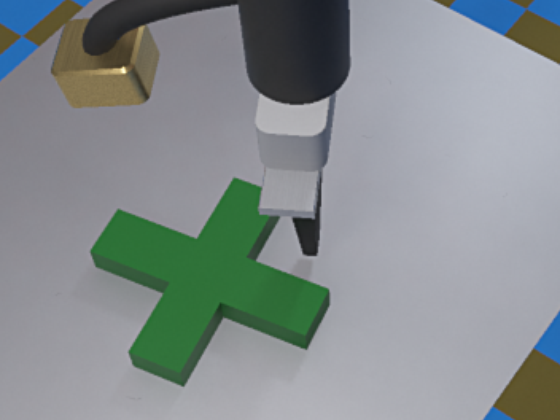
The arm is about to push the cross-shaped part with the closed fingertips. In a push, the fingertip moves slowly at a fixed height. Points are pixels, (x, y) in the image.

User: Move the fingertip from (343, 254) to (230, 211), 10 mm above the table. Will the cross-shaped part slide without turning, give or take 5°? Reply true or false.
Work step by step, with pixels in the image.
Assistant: In the image, it goes mostly left.
The center of mass is at (210, 277).
The push's line passes above the center of mass.
Pushing left, above the center of mass, turns it counterclockwise.
Answer: false
